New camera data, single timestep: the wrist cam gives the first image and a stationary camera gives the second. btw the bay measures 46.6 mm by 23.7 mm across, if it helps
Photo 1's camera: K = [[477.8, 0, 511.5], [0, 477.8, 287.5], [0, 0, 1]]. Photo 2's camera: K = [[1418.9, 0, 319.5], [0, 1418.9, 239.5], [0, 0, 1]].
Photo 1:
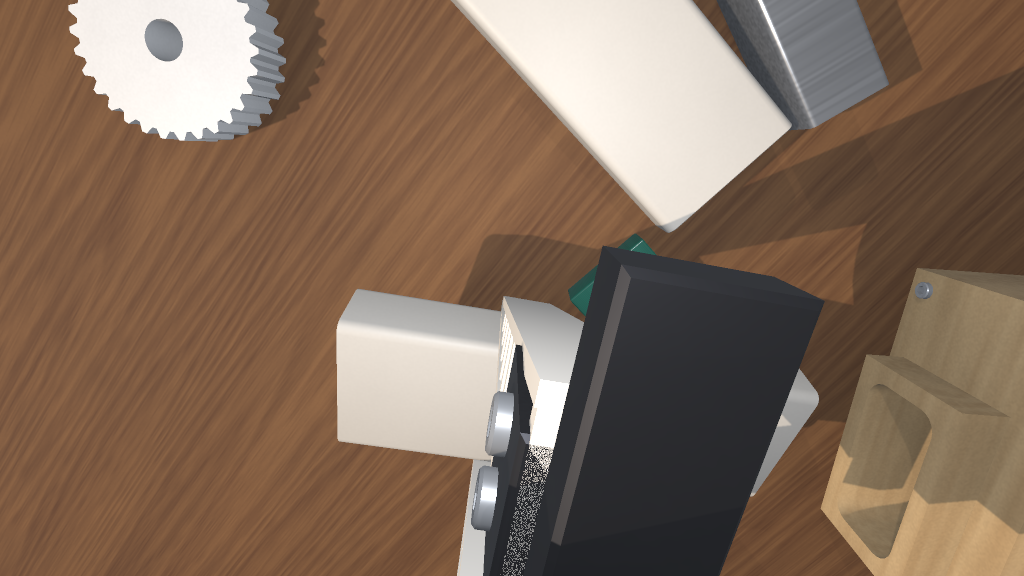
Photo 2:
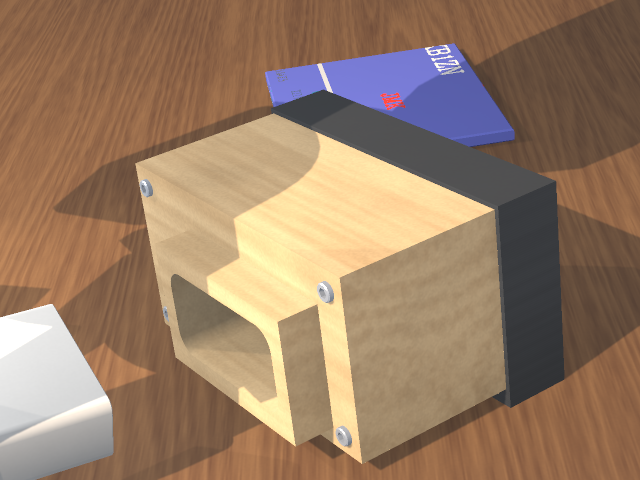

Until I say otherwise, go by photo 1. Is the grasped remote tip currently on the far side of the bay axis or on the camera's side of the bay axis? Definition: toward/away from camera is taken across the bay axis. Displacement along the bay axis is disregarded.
camera's side
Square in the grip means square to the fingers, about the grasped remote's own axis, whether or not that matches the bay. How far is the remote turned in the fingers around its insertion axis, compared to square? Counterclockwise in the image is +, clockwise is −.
-15°
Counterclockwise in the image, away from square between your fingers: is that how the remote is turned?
No
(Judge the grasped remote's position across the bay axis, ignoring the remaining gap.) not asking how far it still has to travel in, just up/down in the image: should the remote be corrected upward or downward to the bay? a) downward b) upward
a
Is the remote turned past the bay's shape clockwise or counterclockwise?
clockwise
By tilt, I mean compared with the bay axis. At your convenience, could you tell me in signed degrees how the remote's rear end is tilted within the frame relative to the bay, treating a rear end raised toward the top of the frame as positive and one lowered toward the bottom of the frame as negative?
+3°
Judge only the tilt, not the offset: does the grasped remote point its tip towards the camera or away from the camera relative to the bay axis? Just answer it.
away
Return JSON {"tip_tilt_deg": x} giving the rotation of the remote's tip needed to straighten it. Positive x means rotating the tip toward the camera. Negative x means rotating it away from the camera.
{"tip_tilt_deg": 7}
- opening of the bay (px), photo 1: (878, 469)
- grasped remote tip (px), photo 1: (769, 428)
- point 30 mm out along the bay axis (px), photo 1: (773, 460)
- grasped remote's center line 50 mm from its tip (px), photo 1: (598, 403)
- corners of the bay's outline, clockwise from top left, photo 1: (873, 377), (937, 420), (884, 568), (833, 506)
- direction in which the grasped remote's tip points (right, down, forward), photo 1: [0.98, 0.16, 0.08]
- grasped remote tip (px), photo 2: (81, 377)
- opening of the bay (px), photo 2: (222, 341)
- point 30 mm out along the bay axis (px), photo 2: (114, 388)
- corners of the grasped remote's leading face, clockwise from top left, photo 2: (50, 299), (112, 404), (114, 459), (53, 353)
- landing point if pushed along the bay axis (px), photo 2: (200, 325)
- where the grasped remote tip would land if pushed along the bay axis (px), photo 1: (889, 437)
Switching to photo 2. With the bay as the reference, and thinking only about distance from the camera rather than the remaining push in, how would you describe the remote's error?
Further from the camera than the target
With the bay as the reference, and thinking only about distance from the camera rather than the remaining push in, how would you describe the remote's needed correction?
Closer to the camera
